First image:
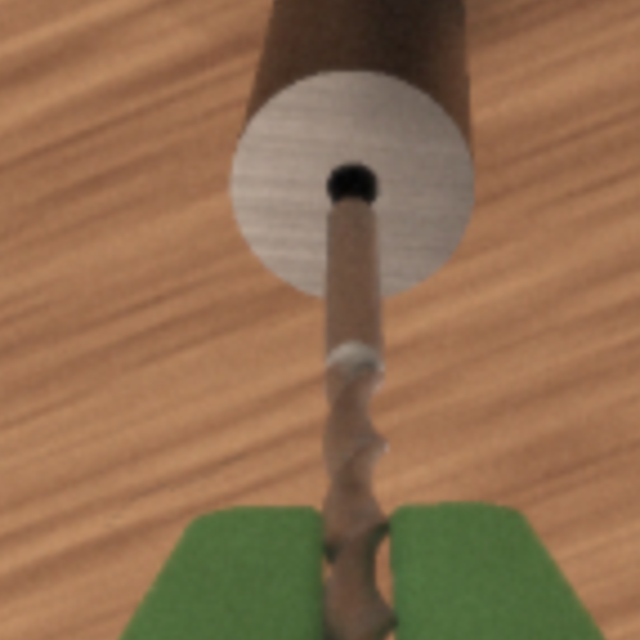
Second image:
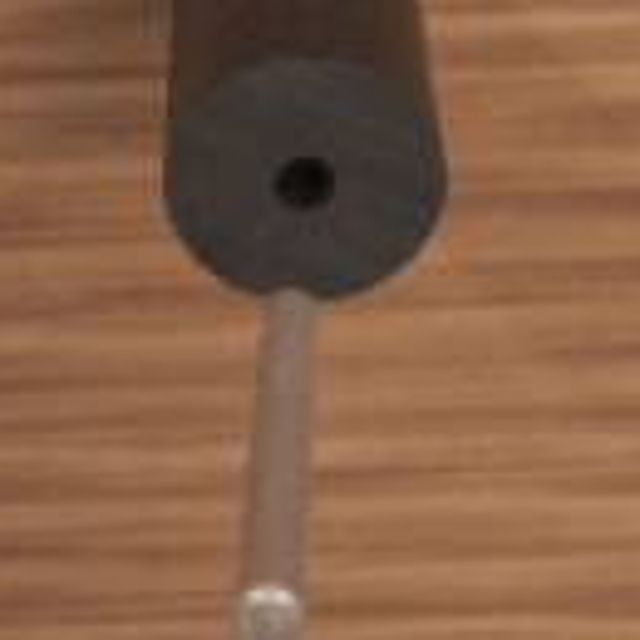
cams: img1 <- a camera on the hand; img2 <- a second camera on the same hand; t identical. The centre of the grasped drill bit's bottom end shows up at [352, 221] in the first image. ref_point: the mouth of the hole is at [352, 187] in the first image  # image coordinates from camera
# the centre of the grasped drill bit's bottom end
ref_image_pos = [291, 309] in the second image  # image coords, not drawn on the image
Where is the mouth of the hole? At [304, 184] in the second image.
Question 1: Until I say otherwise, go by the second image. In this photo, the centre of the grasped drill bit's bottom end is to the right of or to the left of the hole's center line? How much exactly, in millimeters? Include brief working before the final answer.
Leading end at [291, 309], hole at [304, 184]
Gap along the axis ≈ 11.0 mm
Pushed straight in, it lands at [287, 208]
Its miss has a component of 18.1 px to the left
Scale that way ≈ 16.57 px/mm
Offset = 18.1 / 16.57 = 1.1 mm
=> left, 1.1 mm
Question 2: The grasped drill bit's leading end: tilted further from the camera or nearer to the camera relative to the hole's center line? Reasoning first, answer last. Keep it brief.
If it were straight, the grasped drill bit would be seen about 34° from end-on
It's seen about 36° from end-on
Its rear end leans 36 - 34 = 2° further from the camera, so its leading end points nearer to the camera
=> nearer
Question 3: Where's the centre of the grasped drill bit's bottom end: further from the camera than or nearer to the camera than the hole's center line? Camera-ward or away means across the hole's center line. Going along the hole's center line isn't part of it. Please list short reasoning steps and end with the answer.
The second image: leading end at [291, 309], hole at [304, 184]
The first image: leading end at [352, 221], hole at [352, 187]
Let g be the gap along the axis, d the offset away from the second image's camera, and s the offset to the right in the second image
s ≈ -1.1 mm
In the second image it looks 7.0 mm out along the axis: 0.51 g + 0.86 d + 0.01 s = 7.0
In the first image it looks 2.2 mm out along the axis: 0.37 g - 0.82 d + 0.44 s = 2.2
Solving: g = 10.9 mm, d = 1.7 mm
=> further
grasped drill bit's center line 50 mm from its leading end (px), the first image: [359, 620]
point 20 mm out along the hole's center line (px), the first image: [340, 309]
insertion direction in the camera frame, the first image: [0.03, -0.19, 0.98]
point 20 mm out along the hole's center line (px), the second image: [313, 377]
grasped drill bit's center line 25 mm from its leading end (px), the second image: [268, 622]
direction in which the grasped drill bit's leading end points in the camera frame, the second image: [0.06, -0.52, 0.85]
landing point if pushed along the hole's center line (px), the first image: [357, 160]
